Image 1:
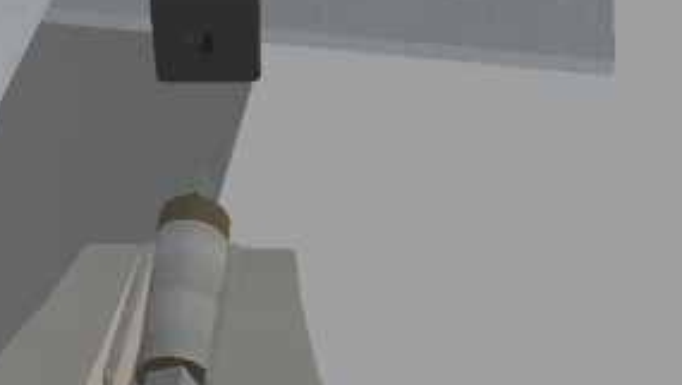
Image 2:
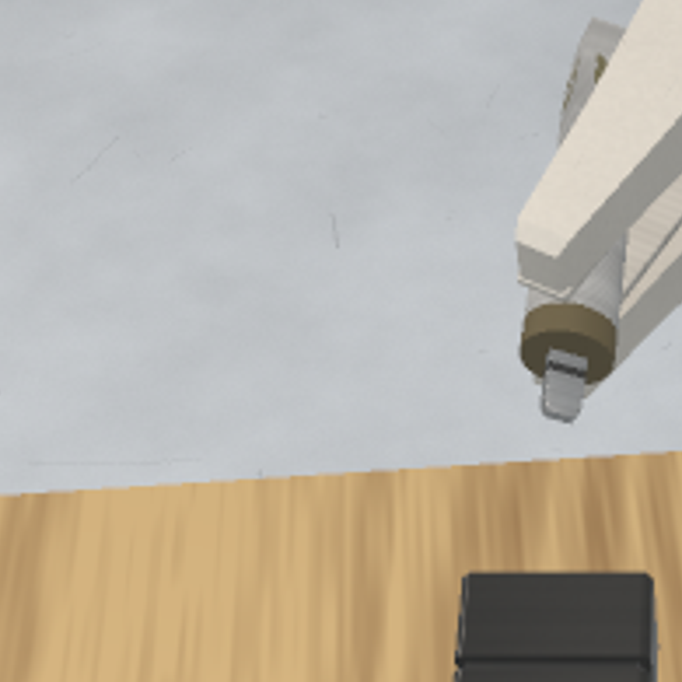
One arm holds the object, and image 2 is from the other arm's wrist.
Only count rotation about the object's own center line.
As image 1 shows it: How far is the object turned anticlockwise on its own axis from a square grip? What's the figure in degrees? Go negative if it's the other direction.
22

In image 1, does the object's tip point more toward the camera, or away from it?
away

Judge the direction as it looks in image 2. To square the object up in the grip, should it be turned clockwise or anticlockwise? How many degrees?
anticlockwise, 22°
